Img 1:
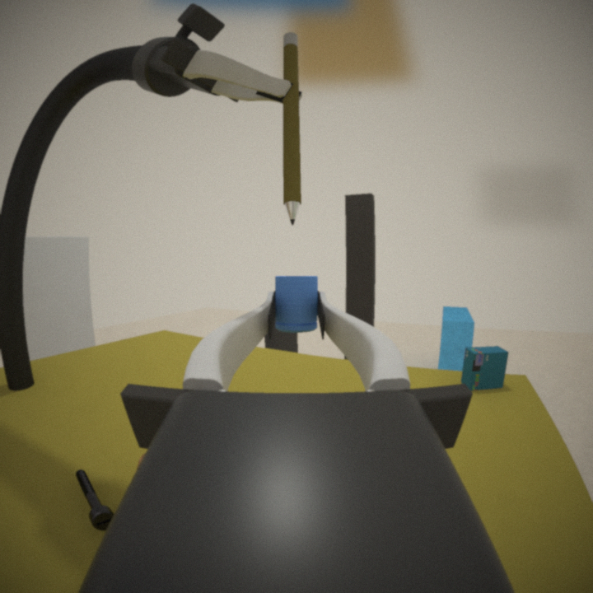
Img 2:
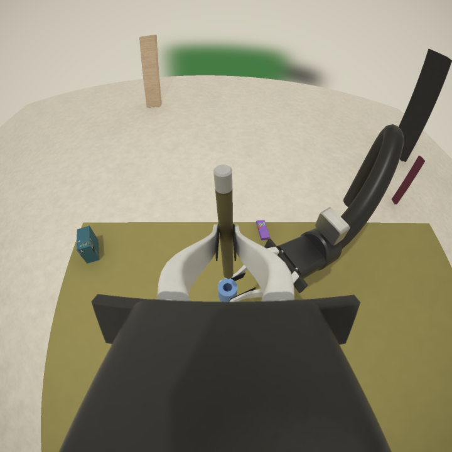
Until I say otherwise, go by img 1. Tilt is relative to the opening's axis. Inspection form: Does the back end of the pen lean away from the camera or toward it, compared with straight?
The back end leans 3° away from the camera.
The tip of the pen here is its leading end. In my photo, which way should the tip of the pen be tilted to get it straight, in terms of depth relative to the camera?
Away from the camera
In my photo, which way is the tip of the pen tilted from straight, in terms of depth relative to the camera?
Toward the camera
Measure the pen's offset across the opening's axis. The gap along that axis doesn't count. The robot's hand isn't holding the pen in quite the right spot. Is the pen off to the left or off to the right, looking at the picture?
It's off to the left.
